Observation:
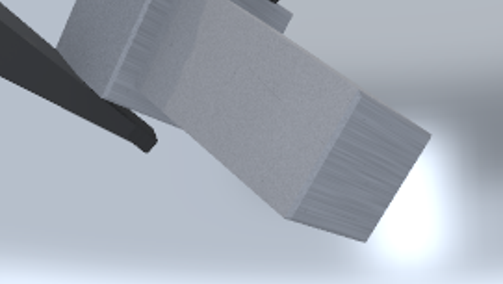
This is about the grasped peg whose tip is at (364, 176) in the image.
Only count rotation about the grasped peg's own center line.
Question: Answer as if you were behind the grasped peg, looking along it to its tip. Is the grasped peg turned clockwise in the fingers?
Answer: Yes
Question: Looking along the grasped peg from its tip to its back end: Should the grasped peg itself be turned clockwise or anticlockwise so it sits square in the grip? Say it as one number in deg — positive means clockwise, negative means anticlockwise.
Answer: 13
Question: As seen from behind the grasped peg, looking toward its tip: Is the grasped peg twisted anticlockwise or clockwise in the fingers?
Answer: Clockwise
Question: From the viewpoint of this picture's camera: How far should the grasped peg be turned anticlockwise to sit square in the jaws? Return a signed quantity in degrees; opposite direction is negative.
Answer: -13
